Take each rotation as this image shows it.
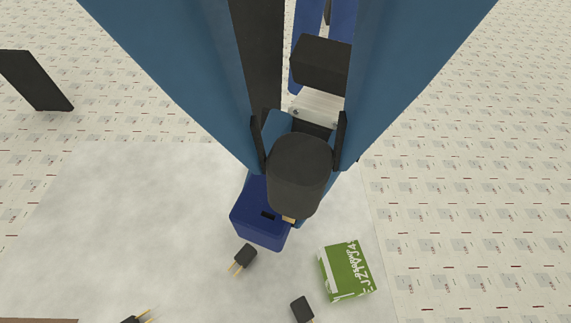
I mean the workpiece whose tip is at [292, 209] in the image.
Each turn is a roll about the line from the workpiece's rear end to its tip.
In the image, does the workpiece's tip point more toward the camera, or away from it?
Away
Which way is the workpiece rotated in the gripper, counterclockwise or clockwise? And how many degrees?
21 deg clockwise
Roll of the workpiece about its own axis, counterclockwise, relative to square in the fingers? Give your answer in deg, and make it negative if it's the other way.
-21
